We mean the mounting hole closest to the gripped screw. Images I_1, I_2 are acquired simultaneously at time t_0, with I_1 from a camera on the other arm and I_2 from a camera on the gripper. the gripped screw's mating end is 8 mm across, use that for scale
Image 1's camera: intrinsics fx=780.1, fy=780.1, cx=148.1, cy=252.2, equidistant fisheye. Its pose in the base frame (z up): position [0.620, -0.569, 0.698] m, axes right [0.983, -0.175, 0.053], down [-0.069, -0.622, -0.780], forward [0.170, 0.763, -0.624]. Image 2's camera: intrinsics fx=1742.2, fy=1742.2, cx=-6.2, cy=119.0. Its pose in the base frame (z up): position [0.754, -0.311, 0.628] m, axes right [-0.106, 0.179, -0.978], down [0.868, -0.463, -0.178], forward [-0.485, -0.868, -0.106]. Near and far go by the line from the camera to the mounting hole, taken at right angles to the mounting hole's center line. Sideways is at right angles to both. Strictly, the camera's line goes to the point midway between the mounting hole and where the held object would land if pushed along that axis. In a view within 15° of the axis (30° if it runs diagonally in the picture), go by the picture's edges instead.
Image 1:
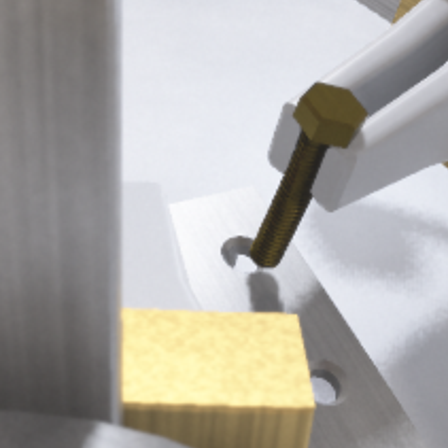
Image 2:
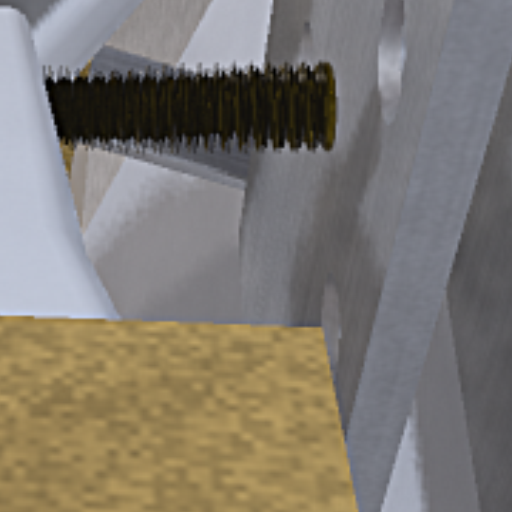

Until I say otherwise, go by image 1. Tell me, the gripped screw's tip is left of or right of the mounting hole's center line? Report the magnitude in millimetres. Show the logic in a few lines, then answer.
Tip at (264, 256), mounting hole at (244, 254)
Gap along the axis ≈ 4.4 mm
Pushed straight in, it lands at (260, 268)
Its miss has a component of 19.2 px right
Scale that way ≈ 4.11 px/mm
Offset = 19.2 / 4.11 = 4.7 mm
Answer: 4.7 mm right
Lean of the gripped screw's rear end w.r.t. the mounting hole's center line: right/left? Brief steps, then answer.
Tip at (264, 256)
30 mm back along its center line: (305, 170)
If it were straight, that would be at (299, 165)
The difference has a component of 7.0 px right
At about 4.75 px/mm, that's 7.0 / 4.75 = 1.5 mm
Its rear end leans asin(1.5 / 30) = 3° that way, so its tip points left
Answer: right
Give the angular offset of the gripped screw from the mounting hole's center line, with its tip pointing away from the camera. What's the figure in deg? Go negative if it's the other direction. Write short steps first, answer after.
If it were straight, the gripped screw would be seen about 43° from end-on
It's seen about 42° from end-on
Its rear end leans 43 - 42 = 1° towards the camera, so its tip points away from the camera
Answer: 1
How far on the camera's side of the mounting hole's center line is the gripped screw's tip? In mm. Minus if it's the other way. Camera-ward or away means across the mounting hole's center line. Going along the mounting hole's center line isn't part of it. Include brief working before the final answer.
Image 1: tip at (264, 256), mounting hole at (244, 254)
Image 2: tip at (331, 106), mounting hole at (391, 52)
Let g be the gap along the axis, d the offset away from image 1's camera, and s the offset to the right in image 1
s ≈ 4.7 mm
In image 1 it looks 1.1 mm out along the axis: 0.68 g + 0.73 d - 0.01 s = 1.1
In image 2 it looks 4.8 mm out along the axis: 0.98 g - 0.18 d - 0.01 s = 4.8
Solving: g = 4.5 mm, d = -2.6 mm
Answer: 2.6
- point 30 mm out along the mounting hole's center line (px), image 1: (276, 165)
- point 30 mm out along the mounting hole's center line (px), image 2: (31, 40)
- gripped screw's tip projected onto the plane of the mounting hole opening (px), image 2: (383, 108)
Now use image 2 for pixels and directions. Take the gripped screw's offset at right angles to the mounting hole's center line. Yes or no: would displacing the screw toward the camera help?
Yes
